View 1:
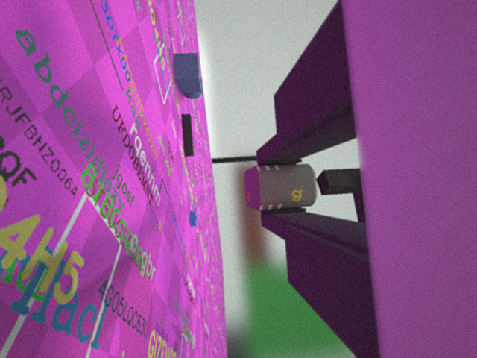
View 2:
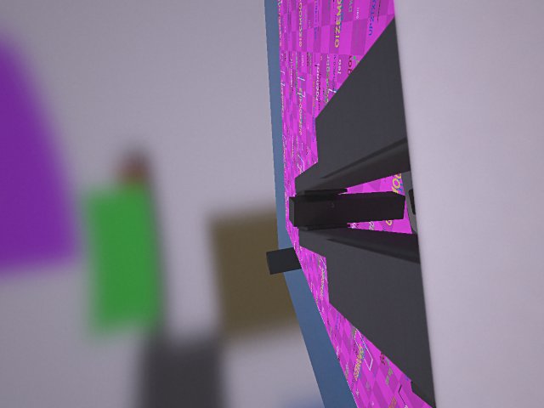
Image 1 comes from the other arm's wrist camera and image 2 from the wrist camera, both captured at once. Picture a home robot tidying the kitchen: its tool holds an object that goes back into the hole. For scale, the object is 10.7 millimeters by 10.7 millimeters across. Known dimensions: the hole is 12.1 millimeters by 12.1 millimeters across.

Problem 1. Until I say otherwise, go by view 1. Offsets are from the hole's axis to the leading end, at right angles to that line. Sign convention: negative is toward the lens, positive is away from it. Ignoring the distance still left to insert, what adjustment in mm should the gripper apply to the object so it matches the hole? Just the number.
1.4
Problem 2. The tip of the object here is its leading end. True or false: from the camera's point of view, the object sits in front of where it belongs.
True
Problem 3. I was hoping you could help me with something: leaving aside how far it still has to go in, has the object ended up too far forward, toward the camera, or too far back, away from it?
forward
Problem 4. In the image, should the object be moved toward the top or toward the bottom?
Bottom
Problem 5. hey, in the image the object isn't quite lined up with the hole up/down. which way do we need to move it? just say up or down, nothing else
down
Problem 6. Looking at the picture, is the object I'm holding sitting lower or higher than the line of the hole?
higher
